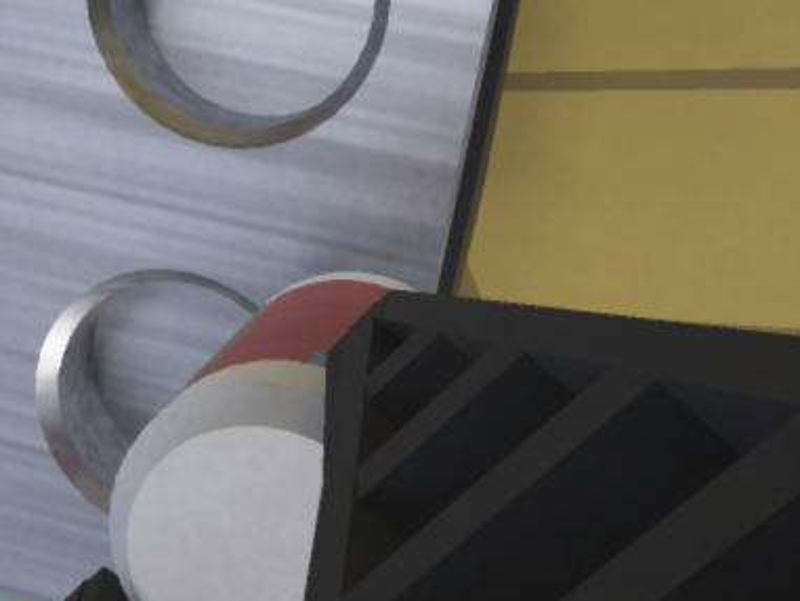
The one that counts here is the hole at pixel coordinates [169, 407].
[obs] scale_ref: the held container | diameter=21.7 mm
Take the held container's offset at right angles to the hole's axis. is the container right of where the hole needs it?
yes

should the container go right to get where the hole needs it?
no

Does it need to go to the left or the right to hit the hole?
left

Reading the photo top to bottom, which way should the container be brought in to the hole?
Toward the bottom

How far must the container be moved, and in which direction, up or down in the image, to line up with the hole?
6 mm down

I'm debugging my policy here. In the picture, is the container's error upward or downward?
Upward

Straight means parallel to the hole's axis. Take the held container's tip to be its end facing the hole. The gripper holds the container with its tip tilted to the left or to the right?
The tip is tilted to the right.
